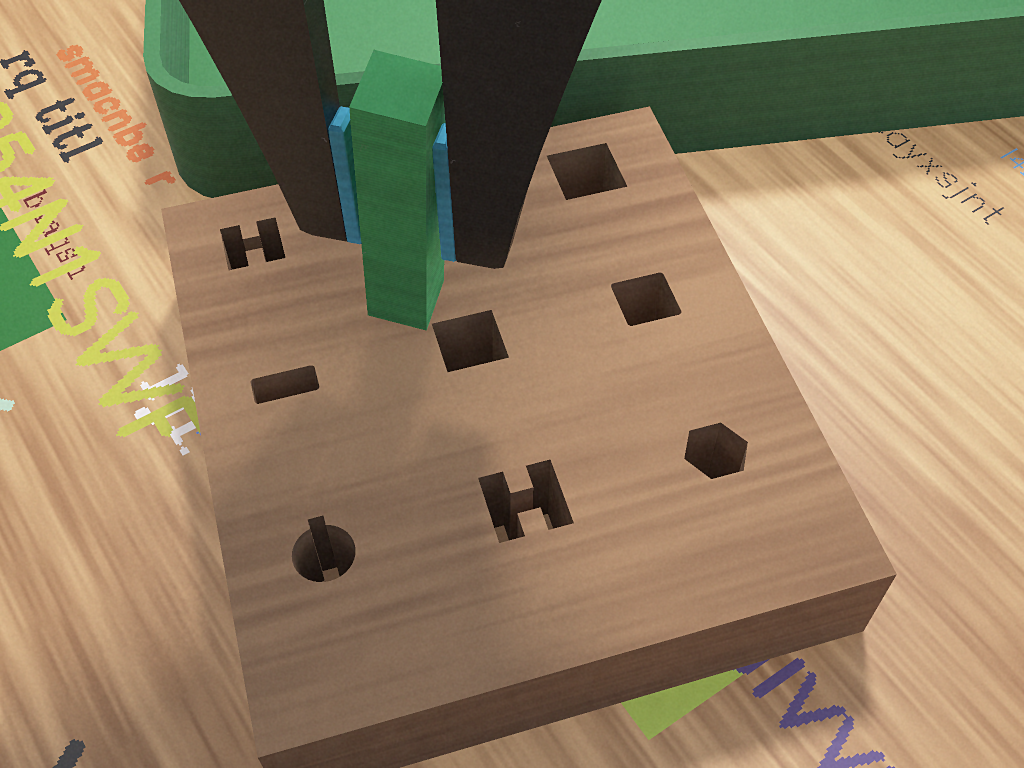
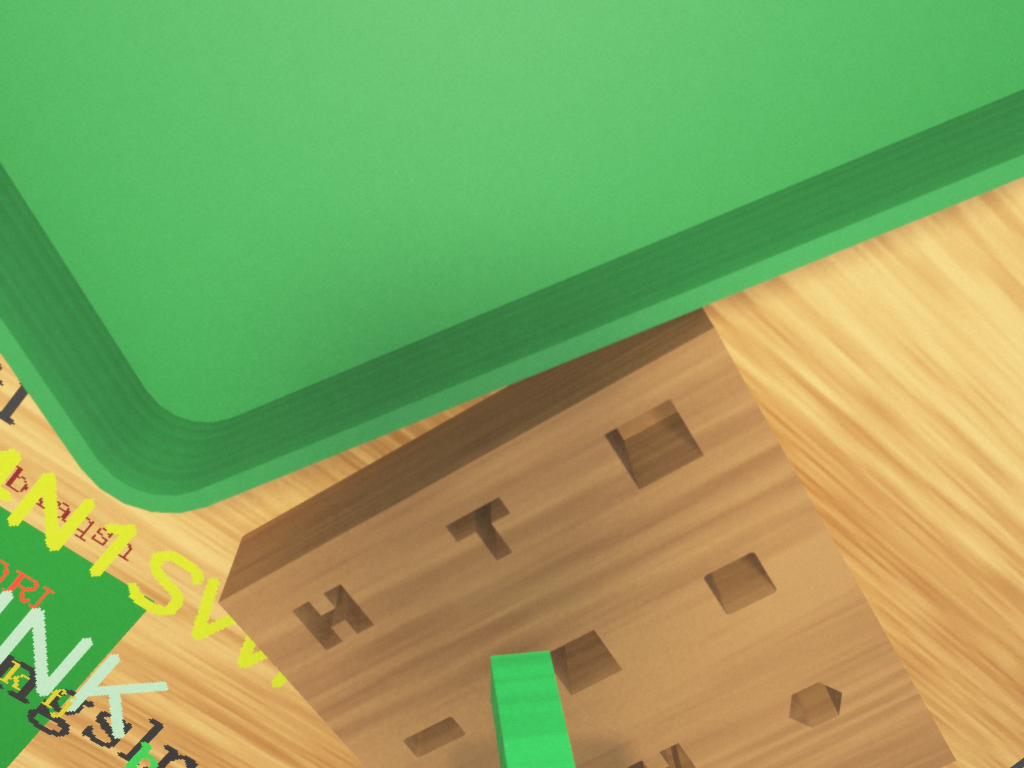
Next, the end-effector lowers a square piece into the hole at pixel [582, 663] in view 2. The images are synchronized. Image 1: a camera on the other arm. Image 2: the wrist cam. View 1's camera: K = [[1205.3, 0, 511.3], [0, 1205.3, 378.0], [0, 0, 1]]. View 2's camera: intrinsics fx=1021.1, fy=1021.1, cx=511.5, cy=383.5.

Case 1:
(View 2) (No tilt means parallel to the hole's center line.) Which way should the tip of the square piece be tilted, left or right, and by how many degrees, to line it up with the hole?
Right, 5 degrees

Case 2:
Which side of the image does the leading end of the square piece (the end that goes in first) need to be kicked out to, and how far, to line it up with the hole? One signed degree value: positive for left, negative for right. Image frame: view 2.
-5°

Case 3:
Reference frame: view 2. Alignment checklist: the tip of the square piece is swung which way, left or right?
left

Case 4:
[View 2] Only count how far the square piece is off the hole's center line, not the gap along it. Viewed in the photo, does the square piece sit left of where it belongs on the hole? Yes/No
Yes

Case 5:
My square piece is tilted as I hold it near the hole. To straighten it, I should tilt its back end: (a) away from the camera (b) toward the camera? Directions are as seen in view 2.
b

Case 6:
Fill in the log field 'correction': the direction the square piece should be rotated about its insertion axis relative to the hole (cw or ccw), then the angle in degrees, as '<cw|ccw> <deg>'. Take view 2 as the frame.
ccw 31

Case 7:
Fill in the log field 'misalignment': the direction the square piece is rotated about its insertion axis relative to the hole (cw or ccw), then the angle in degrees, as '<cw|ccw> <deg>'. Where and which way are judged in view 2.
cw 31

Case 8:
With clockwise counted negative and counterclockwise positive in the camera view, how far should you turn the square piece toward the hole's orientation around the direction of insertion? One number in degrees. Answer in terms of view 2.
+31°

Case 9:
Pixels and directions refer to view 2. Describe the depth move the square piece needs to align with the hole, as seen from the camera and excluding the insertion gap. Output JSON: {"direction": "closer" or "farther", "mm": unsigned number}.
{"direction": "farther", "mm": 3}

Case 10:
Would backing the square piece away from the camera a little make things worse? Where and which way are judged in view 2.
No

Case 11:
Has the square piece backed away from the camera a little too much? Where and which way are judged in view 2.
No
